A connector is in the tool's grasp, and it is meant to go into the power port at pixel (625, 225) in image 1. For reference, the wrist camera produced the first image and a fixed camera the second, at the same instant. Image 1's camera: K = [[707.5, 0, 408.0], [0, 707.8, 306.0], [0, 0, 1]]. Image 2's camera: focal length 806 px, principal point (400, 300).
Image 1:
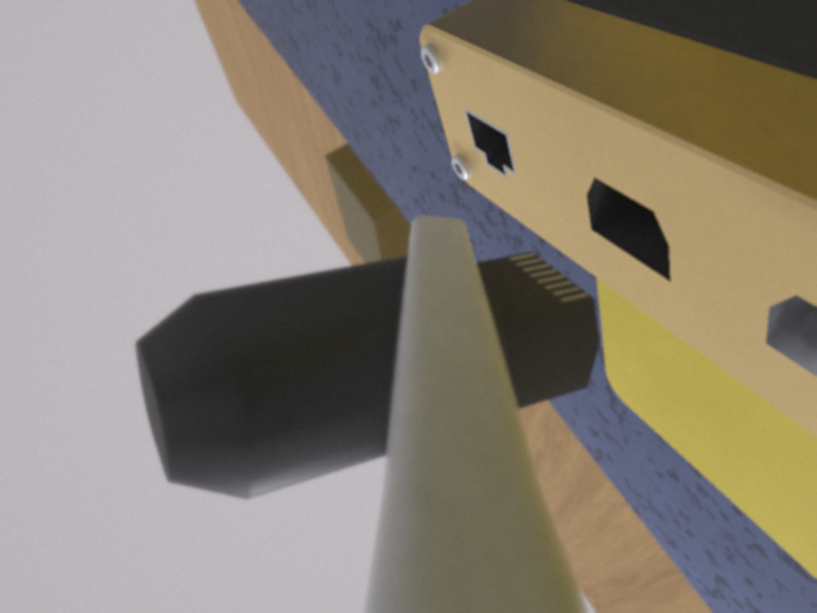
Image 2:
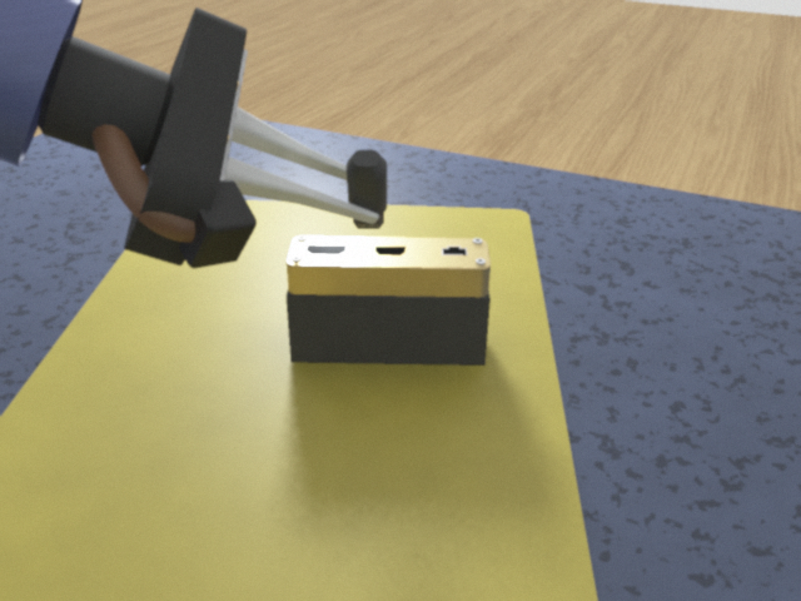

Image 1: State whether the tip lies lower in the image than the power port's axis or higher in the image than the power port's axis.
lower
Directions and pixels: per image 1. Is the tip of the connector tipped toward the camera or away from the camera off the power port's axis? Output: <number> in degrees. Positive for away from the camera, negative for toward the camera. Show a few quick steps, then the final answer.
If it were straight, the connector would be seen about 70° from end-on
It's seen about 53° from end-on
Its rear end leans 70 - 53 = 17° toward the camera, so its tip points away from the camera
Final answer: 17
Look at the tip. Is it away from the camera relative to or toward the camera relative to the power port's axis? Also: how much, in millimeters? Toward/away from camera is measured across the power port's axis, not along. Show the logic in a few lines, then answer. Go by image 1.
Image 1: tip at (554, 312), power port at (625, 225)
Image 2: tip at (368, 221), power port at (390, 250)
Let g be the gap along the axis, d the offset away from image 1's camera, and s the offset downward in image 1
s ≈ 4.5 mm
In image 1 it looks 11.9 mm out along the axis: 0.88 g + 0.47 d - 0.01 s = 11.9
In image 2 it looks -11.1 mm across the axis (right is positive): 0.69 d - 0.73 s = -11.1
Solving: g = 19.6 mm, d = -11.3 mm
Final answer: toward, 11.3 mm
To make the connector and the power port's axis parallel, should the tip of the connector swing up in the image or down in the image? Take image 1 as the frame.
up
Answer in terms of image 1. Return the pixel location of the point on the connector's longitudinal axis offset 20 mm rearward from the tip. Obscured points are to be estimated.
(402, 349)
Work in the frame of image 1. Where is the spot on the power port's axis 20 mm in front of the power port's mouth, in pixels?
(508, 298)
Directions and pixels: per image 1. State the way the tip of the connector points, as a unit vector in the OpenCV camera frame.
[0.88, -0.19, 0.43]
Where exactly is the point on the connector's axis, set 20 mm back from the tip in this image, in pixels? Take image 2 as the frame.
(367, 194)
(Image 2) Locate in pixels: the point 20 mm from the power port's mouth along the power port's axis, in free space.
(390, 216)
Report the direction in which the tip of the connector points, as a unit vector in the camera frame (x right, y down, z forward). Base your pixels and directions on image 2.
[-0.01, 0.57, 0.82]
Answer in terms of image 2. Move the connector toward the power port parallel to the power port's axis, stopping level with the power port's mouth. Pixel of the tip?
(369, 255)
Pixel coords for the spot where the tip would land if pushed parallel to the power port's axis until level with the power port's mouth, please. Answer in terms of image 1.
(684, 228)
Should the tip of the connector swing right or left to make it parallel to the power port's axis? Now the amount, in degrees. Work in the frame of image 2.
left, 1 deg
